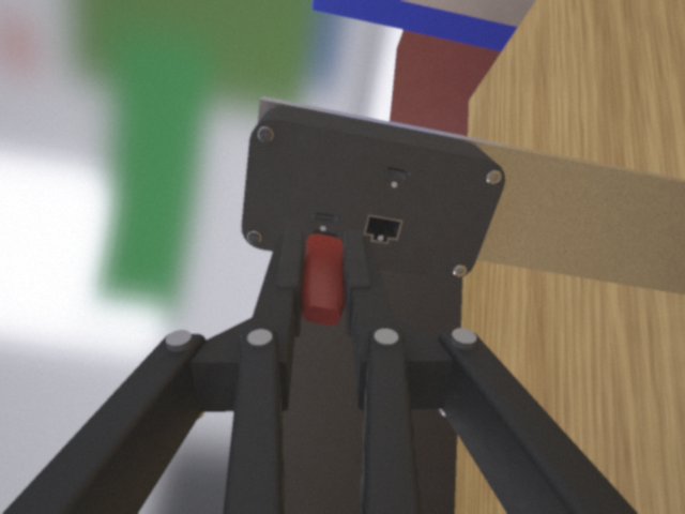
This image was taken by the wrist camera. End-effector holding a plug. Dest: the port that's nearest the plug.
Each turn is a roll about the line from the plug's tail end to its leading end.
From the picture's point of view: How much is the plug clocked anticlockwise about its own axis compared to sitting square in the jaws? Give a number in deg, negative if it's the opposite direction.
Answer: -13

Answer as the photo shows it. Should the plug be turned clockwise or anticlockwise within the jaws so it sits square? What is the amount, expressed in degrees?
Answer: 13° anticlockwise

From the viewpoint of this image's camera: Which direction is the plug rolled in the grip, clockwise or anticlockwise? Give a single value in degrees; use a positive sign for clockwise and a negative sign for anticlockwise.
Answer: 13
